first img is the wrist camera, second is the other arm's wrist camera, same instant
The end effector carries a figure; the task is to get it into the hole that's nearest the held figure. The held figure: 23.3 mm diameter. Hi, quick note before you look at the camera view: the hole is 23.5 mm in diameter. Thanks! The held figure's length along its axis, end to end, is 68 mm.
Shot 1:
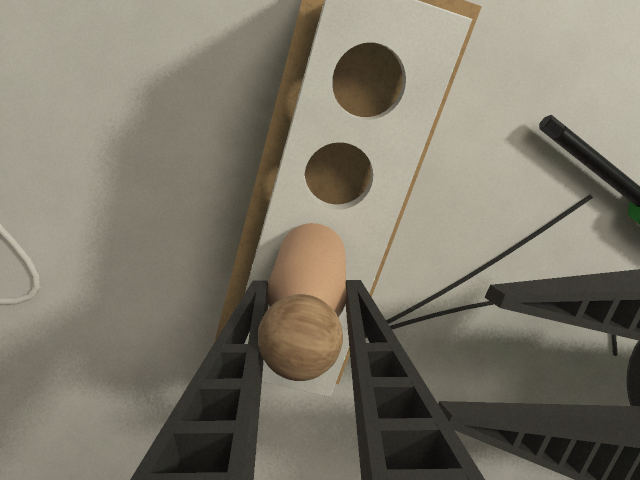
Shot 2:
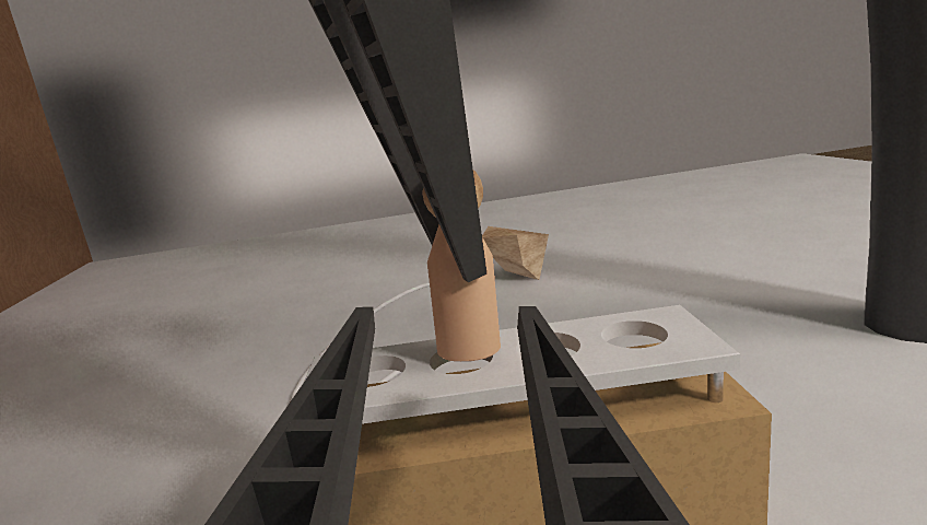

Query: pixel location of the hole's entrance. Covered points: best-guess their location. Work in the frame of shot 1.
[312, 259]
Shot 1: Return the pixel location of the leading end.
[312, 253]
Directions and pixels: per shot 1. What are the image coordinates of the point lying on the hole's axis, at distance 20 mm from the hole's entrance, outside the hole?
[313, 284]
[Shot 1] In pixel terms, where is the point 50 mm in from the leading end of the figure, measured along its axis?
[302, 321]
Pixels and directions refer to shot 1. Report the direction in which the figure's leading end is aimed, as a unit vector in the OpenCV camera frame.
[0.04, -0.33, 0.94]
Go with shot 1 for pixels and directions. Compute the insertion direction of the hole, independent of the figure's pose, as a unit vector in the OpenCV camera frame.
[-0.03, -0.37, 0.93]
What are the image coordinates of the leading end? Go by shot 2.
[469, 349]
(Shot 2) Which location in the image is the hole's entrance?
[461, 358]
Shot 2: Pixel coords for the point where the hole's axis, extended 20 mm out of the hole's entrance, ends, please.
[454, 307]
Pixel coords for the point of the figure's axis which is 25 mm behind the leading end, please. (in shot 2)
[462, 283]
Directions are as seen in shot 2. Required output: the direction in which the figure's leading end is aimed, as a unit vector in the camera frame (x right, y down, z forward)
[0.10, 0.97, 0.21]
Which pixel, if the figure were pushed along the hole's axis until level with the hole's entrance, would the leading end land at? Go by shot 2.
[469, 355]
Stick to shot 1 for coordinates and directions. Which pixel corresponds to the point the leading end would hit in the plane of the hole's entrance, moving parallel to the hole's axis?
[312, 251]
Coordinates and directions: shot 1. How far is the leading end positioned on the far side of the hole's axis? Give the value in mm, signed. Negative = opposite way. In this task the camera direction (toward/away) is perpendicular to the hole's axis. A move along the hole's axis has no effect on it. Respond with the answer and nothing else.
-3.4
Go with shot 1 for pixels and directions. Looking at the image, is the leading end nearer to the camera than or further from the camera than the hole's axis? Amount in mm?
nearer, 3.4 mm
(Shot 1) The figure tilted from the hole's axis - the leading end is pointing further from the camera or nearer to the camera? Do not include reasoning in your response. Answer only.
further
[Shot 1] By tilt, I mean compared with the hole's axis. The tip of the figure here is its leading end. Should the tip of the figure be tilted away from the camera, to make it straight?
No
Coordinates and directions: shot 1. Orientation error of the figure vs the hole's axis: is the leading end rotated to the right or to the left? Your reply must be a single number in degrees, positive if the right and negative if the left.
4
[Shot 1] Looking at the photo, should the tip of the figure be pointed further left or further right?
It should be pointed further left.
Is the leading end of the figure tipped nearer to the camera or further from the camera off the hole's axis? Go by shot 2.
nearer
